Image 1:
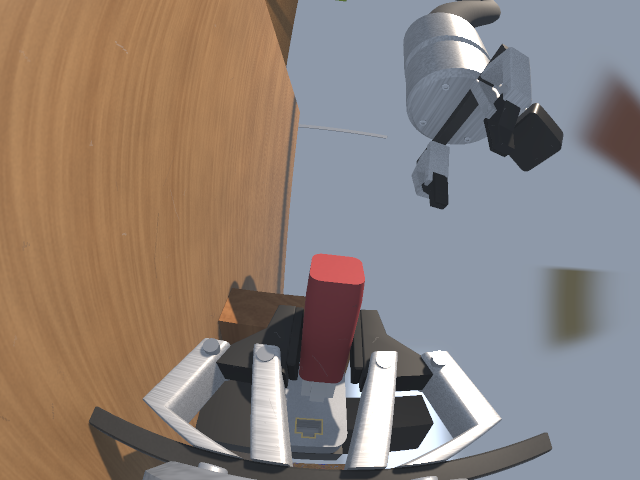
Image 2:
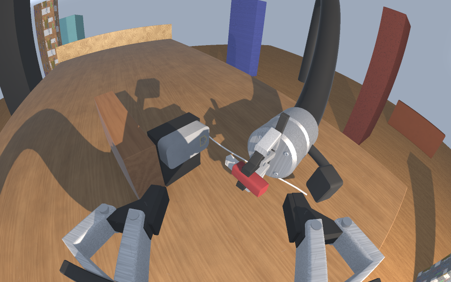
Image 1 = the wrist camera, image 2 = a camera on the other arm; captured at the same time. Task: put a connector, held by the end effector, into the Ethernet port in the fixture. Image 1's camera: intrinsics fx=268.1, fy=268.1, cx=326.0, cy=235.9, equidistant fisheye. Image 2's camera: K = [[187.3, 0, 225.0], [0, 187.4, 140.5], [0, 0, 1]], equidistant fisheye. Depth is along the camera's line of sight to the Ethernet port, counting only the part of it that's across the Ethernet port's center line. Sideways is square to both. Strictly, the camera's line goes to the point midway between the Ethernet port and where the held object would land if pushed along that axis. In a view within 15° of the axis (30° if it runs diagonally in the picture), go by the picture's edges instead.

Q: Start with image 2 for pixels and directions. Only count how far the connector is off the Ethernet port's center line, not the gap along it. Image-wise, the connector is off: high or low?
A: Low
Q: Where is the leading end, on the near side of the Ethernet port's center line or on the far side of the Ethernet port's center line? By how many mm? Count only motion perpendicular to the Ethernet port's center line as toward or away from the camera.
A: Near side, 1 mm
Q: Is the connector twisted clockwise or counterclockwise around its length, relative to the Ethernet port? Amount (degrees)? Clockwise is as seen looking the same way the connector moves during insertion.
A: Clockwise, 3 degrees
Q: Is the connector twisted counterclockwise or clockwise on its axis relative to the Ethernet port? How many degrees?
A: Clockwise, 3 degrees
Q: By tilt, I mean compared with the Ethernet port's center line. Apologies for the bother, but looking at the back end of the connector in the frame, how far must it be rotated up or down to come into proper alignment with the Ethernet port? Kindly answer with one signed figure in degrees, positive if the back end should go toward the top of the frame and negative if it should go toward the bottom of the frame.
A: +7°
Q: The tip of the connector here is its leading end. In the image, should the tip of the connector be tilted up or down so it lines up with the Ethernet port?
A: down
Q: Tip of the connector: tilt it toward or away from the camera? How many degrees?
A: Toward, 6°
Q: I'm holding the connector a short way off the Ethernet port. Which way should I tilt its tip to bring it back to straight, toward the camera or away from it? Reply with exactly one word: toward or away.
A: toward
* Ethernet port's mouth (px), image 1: (309, 426)
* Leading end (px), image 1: (317, 390)
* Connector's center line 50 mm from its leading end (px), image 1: (335, 281)
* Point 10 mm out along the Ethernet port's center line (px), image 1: (310, 420)
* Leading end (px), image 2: (227, 159)
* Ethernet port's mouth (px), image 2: (202, 140)
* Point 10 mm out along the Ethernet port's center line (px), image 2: (208, 144)
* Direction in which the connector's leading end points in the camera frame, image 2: [-0.63, -0.52, 0.57]
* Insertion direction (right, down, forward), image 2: [-0.75, -0.46, 0.48]
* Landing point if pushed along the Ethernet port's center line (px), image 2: (201, 141)
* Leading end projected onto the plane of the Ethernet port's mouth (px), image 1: (309, 422)
